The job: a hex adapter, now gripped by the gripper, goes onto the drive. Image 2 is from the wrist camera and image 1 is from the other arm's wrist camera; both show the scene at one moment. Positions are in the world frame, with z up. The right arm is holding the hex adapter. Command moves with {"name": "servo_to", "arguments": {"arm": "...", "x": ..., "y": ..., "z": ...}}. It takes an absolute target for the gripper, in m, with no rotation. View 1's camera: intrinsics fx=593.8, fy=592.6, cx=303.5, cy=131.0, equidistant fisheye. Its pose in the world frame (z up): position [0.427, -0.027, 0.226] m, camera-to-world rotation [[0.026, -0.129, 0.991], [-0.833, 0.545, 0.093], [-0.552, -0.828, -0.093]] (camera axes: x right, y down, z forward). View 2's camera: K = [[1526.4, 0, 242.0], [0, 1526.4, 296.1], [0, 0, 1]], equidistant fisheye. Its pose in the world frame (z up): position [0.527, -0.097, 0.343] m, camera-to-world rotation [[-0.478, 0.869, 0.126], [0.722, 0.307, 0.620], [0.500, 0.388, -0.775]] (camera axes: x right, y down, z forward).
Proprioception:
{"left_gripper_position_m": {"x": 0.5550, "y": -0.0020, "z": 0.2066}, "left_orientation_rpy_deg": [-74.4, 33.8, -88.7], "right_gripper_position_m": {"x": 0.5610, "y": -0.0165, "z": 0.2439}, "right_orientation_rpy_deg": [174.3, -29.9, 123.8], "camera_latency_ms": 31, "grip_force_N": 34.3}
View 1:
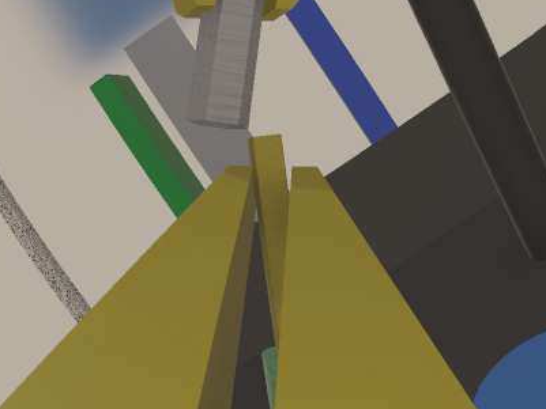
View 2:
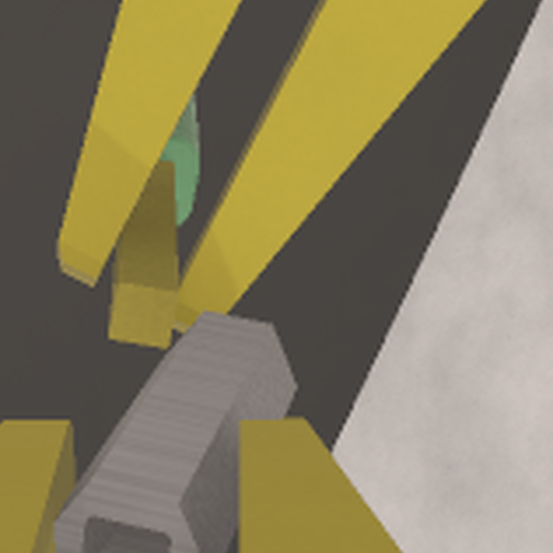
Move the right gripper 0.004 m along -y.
{"name": "servo_to", "arguments": {"arm": "right", "x": 0.5610, "y": -0.0205, "z": 0.2439}}

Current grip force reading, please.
34.3 N
